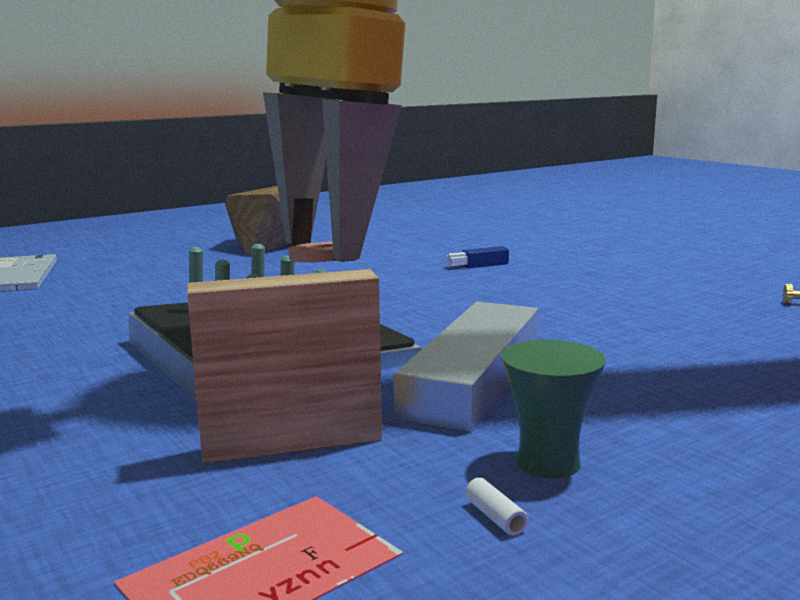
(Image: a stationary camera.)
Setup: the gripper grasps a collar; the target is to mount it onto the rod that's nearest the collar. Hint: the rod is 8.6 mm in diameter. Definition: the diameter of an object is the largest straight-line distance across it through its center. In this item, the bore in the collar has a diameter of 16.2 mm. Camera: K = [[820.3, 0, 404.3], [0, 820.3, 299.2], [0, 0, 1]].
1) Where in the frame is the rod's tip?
(321, 270)

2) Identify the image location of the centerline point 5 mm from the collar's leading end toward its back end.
(322, 248)

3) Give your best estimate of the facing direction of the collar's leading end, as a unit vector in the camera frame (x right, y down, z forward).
[0.06, 0.98, 0.19]

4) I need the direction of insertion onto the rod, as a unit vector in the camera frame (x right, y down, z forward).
[-0.06, 0.97, 0.23]

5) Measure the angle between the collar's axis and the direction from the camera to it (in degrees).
82 degrees

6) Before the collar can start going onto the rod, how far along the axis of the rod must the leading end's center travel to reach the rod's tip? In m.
0.0082 m

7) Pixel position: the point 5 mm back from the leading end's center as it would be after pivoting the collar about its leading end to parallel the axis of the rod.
(323, 248)

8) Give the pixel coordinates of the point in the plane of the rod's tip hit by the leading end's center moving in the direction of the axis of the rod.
(322, 271)

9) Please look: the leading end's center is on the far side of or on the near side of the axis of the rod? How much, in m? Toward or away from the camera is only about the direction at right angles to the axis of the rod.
Hard to tell from this view: somewhere between 0.0100 m to the near side and 0.0020 m to the far side. A closer look or another angle would help.

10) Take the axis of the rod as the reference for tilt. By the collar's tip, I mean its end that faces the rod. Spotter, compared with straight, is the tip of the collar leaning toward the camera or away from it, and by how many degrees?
Toward the camera, 3°

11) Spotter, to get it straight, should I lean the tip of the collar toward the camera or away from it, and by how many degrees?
Away from the camera, 3°
